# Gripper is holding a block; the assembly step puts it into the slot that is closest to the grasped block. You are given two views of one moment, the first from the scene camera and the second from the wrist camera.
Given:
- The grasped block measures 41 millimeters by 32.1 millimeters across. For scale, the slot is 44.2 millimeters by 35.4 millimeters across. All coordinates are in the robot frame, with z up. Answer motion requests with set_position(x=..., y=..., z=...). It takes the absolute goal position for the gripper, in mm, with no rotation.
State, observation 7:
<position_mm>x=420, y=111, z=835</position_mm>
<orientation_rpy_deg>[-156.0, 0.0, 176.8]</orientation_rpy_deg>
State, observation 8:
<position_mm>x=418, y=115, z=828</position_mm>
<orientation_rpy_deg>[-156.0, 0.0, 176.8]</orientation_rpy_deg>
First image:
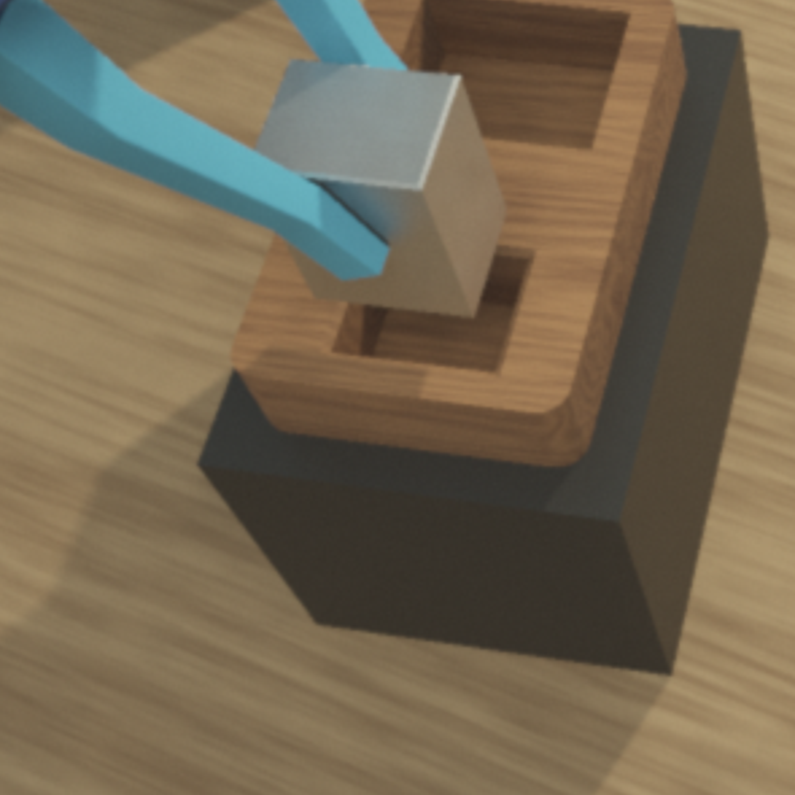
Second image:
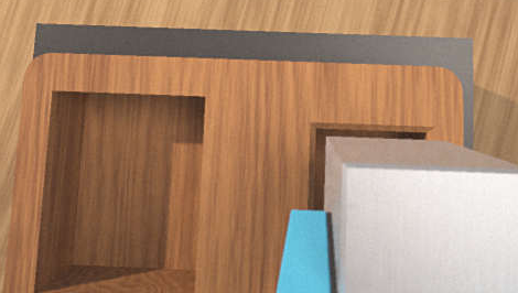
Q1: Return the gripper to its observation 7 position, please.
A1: set_position(x=420, y=111, z=835)

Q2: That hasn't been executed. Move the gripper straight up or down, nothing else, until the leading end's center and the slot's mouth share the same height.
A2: set_position(x=418, y=115, z=806)

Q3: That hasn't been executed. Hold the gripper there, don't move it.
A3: set_position(x=418, y=115, z=828)
